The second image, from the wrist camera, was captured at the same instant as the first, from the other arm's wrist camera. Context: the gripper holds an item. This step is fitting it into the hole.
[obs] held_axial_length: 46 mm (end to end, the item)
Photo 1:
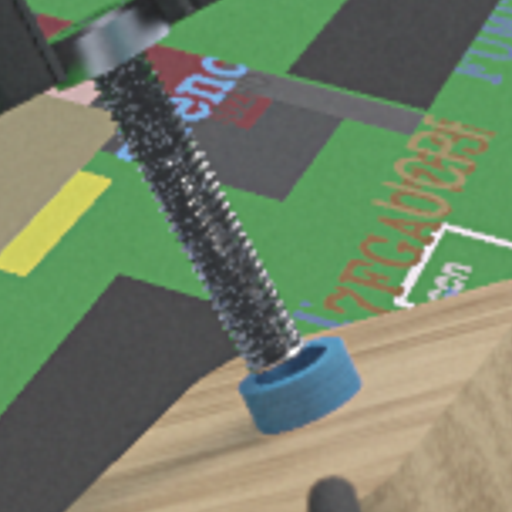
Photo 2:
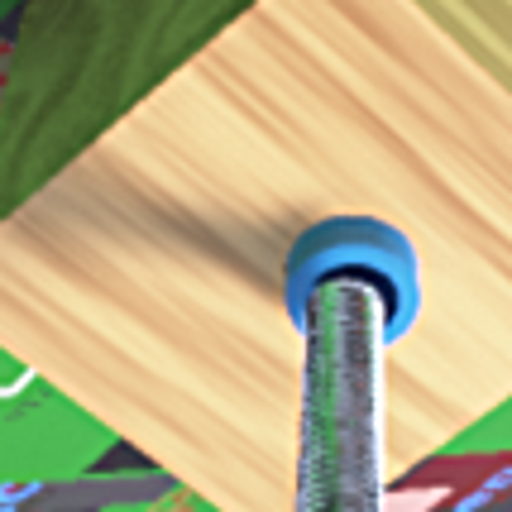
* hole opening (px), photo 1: (290, 364)
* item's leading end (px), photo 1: (277, 357)
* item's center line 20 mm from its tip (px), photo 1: (198, 213)
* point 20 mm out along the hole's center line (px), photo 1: (216, 217)
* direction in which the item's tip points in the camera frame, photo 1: [0.48, 0.86, 0.17]
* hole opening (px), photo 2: (353, 301)
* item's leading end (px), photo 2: (344, 308)
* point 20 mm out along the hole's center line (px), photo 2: (358, 430)
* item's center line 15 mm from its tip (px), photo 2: (341, 404)
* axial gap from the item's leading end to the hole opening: 1.5 mm
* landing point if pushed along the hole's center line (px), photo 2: (344, 299)
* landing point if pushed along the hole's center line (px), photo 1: (282, 368)
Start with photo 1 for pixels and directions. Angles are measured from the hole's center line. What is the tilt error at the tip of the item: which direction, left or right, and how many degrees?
Right, 2.2°
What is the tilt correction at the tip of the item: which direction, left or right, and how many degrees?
Left, 2.2°
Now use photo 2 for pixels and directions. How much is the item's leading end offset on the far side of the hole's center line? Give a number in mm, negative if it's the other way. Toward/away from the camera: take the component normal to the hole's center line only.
-0.2
